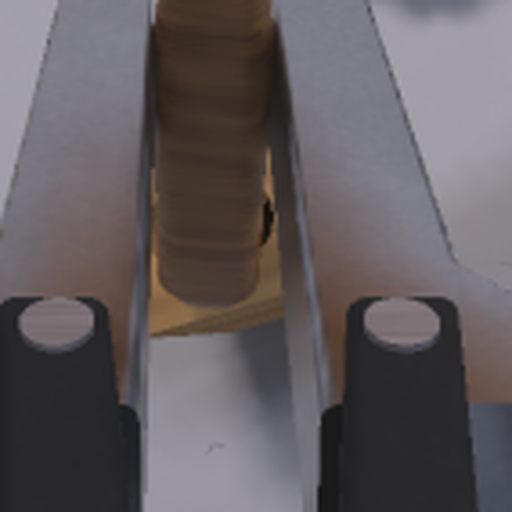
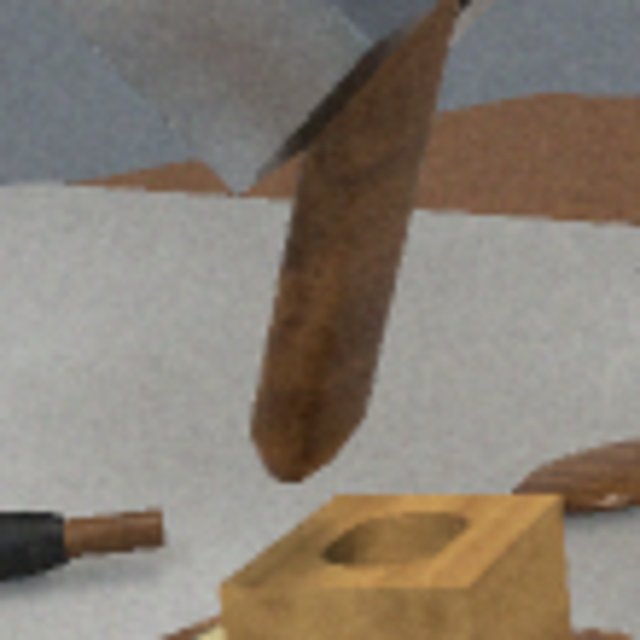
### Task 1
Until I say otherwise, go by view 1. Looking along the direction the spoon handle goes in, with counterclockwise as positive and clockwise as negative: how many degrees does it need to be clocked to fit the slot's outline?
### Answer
18.6°
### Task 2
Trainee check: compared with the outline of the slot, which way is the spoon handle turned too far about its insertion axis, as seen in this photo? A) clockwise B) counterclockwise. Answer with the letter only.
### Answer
A
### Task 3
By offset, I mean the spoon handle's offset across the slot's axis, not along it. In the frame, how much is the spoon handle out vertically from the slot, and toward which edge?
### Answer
8 mm, toward the bottom edge
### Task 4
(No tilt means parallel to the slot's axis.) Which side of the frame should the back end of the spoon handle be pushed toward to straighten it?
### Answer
Left
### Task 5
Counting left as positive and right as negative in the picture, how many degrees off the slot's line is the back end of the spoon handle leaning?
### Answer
-12.3°
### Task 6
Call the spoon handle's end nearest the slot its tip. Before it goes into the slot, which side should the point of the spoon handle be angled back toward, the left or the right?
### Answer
It should be angled back toward the right.
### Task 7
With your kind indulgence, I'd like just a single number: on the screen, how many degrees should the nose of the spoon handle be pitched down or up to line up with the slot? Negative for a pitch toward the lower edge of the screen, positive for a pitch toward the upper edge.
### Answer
+27.6°
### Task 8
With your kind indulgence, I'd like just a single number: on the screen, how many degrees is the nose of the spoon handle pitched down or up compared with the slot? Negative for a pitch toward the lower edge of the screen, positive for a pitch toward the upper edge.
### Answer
-27.6°
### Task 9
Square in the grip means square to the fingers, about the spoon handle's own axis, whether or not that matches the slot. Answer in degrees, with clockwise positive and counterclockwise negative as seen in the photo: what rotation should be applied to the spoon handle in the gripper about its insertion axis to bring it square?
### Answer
-6.6°
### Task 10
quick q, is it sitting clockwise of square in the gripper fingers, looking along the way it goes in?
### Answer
yes
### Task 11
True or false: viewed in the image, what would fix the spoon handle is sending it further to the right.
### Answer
False
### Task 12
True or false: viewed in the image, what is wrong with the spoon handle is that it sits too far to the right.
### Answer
True
